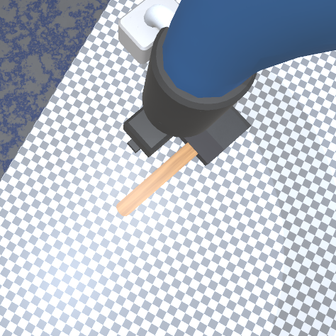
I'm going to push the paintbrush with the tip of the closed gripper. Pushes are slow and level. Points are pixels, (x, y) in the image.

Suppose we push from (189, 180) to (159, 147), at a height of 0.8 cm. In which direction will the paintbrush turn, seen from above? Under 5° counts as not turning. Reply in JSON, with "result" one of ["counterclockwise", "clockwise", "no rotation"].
{"result": "clockwise"}
